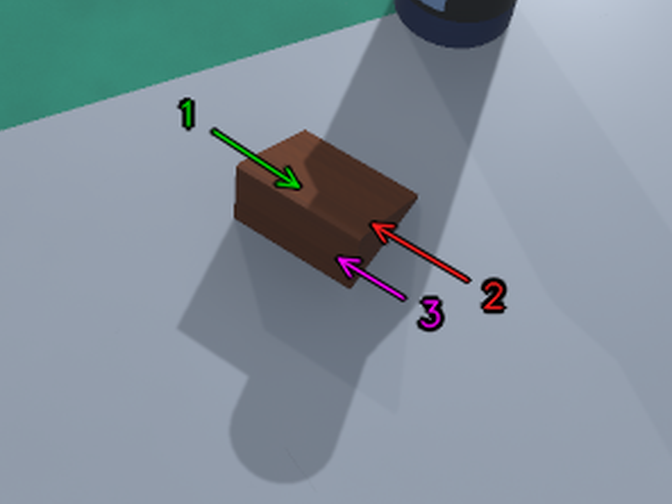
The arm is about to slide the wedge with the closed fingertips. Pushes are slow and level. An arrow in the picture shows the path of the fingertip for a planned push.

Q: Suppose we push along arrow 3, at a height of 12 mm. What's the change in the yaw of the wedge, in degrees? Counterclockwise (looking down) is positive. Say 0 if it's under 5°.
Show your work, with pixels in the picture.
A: The push goes from (403, 298) to (339, 259).
In the picture, it goes mostly left.
The center of mass is at (319, 203).
The push's line passes below the center of mass.
Pushing left, below the center of mass, turns it clockwise.
Answer: -9
